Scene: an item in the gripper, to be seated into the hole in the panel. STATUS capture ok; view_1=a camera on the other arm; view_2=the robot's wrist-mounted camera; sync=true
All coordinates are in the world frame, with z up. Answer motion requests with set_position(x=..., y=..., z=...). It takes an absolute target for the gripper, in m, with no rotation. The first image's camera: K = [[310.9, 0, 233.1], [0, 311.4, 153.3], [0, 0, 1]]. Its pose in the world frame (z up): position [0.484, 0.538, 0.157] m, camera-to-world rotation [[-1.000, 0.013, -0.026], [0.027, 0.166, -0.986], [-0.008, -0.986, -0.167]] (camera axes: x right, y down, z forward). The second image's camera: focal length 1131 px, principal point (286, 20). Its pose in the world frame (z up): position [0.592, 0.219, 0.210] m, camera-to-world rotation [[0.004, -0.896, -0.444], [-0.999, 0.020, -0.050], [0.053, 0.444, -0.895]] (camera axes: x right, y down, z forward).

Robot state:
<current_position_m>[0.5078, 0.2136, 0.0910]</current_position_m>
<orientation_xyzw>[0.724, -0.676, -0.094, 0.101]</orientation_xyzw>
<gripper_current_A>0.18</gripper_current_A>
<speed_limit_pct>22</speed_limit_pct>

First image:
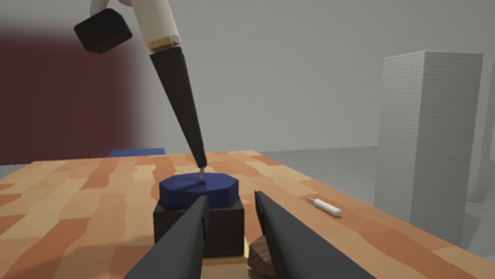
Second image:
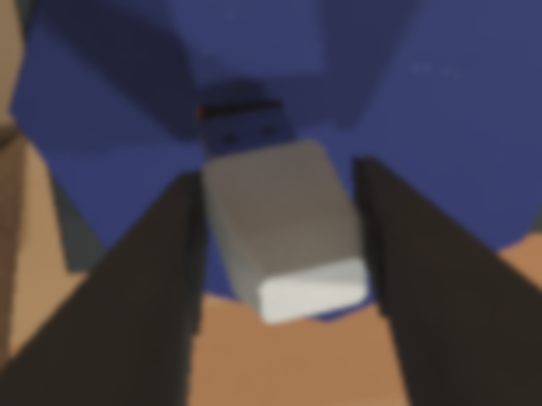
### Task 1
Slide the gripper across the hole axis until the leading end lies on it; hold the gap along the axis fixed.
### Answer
set_position(x=0.5070, y=0.2136, z=0.0910)
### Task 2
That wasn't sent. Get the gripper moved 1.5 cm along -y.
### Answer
set_position(x=0.5078, y=0.1986, z=0.0910)
